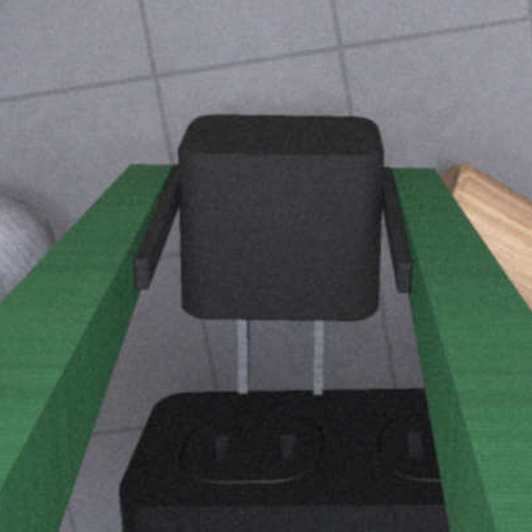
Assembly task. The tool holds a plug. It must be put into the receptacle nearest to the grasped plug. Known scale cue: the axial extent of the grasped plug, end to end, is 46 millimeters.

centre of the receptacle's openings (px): (252, 447)
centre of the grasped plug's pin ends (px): (281, 384)
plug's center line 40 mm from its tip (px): (282, 166)
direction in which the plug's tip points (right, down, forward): [-0.01, 0.97, 0.25]
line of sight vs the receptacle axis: 58°
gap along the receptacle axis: 18 mm
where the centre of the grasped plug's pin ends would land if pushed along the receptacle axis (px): (286, 480)
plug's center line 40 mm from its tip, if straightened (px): (267, 160)

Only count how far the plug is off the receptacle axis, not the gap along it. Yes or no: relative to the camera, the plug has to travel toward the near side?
No

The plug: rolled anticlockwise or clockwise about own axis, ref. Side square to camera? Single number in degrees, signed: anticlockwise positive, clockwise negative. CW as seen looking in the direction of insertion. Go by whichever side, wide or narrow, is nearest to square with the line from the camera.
-2

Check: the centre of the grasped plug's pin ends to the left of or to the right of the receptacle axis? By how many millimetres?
right, 6 mm

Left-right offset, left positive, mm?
-6 mm

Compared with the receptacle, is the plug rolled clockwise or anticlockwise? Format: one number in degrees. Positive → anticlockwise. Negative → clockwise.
3

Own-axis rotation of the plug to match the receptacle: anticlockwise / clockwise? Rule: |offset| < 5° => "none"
none

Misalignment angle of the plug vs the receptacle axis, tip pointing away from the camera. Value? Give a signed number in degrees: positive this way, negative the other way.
5

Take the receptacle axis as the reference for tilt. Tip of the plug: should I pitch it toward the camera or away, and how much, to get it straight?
Toward, 5°

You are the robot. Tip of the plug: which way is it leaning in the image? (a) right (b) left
b

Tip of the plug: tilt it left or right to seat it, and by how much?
Right by 3°
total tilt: 6°
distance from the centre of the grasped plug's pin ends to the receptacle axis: 12 mm
